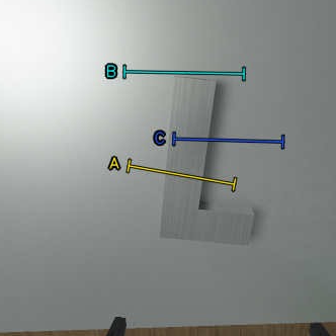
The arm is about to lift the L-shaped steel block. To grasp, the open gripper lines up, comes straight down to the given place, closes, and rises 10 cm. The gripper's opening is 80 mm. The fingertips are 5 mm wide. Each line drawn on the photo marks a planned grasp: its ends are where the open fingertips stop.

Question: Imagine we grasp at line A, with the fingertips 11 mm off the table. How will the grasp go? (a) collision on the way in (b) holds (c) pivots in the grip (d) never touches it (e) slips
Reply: b
